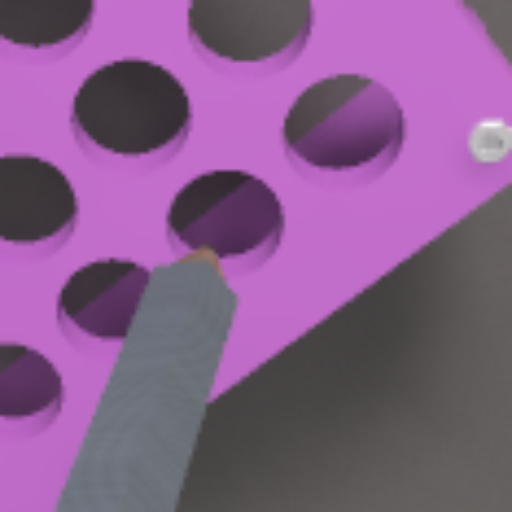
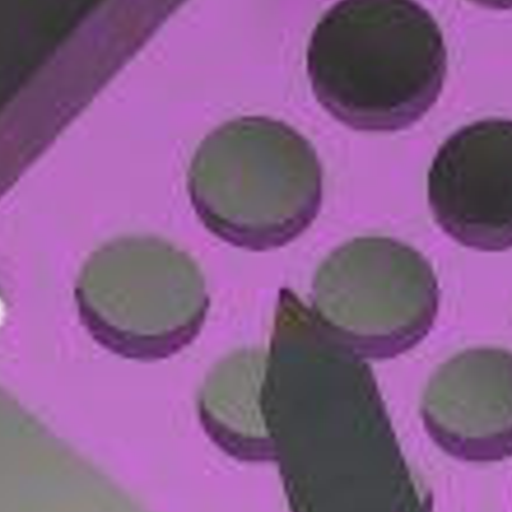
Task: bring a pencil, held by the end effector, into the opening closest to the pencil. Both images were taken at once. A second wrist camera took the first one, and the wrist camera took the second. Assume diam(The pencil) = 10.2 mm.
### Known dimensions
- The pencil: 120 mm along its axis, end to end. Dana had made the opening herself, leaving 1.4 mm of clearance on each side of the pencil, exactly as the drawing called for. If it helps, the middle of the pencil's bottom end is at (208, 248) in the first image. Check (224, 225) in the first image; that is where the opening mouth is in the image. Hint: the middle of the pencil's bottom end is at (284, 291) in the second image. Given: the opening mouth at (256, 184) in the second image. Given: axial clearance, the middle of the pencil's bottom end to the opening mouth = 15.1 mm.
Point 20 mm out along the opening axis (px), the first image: (227, 305)
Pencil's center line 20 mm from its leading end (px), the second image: (321, 404)
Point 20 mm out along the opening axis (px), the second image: (258, 272)
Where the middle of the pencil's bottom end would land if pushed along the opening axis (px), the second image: (281, 225)
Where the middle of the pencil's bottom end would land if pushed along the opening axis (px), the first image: (207, 190)
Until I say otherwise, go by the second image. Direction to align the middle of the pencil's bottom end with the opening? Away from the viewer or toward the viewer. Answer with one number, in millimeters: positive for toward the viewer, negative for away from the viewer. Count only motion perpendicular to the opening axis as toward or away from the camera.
4
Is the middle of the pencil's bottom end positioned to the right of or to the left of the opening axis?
Right
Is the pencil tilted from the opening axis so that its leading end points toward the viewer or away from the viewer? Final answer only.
Toward
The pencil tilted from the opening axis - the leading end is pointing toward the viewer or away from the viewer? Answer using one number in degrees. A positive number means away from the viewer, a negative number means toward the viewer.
-4
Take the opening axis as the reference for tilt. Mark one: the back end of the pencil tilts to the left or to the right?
right
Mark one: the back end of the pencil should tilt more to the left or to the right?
left
